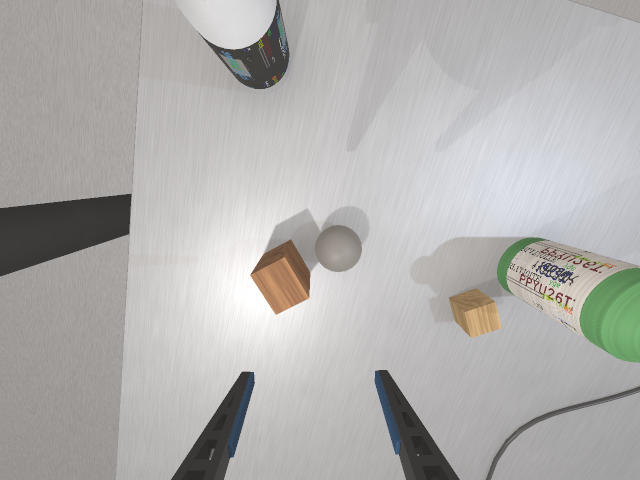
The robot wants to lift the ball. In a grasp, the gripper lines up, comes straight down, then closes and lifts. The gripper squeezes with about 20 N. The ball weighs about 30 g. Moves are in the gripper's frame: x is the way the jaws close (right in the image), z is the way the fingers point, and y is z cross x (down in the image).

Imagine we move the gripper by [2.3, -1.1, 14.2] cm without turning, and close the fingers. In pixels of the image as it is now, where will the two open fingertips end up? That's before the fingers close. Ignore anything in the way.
[311, 255] and [366, 254]

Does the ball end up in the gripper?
Yes

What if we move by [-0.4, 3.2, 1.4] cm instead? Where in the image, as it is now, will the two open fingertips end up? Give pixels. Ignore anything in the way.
[256, 408] and [357, 406]

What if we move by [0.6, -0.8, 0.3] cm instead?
[269, 356] and [388, 355]
